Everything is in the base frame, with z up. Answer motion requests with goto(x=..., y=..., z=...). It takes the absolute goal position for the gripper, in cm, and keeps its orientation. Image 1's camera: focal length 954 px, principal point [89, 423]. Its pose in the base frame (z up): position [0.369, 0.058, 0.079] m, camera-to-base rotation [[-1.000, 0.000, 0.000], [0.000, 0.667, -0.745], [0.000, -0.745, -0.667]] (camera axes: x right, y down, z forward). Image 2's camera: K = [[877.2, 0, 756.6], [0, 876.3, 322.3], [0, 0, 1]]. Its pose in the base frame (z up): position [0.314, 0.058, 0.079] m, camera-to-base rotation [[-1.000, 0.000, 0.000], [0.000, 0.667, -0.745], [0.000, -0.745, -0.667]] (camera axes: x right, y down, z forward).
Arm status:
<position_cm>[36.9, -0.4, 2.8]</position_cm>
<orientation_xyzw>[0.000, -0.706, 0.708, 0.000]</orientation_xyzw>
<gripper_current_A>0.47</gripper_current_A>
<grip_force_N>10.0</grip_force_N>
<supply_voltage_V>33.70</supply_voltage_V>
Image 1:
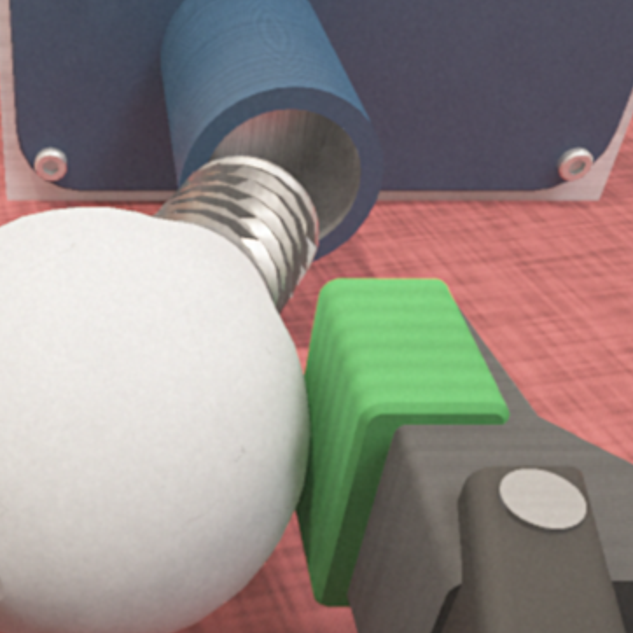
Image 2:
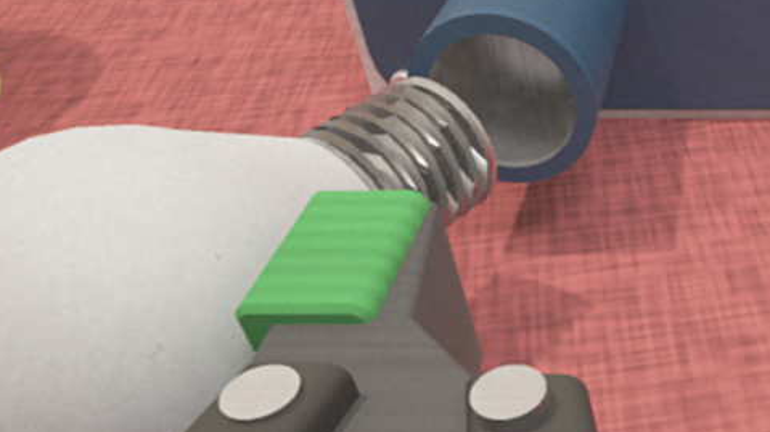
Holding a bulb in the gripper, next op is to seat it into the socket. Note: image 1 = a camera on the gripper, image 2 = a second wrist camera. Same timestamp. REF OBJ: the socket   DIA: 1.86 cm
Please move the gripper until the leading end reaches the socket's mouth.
goto(x=36.4, y=-1.3, z=2.8)

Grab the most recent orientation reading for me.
[0.000, -0.706, 0.708, 0.000]

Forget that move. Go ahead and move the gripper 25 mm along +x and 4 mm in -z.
goto(x=39.4, y=-0.4, z=2.4)
